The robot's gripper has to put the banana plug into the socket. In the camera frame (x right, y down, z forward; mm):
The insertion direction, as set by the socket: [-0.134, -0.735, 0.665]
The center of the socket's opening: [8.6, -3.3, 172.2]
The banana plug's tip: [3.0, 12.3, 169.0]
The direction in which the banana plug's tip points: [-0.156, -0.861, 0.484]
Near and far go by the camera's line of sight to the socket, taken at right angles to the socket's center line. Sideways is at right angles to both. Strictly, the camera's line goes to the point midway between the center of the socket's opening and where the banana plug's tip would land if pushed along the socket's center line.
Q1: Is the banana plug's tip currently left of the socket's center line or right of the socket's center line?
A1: Left
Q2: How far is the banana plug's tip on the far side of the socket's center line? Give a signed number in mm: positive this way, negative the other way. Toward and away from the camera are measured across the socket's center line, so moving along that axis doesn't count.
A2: 6.9
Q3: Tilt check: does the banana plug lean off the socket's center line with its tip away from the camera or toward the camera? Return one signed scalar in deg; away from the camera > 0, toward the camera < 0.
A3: -13
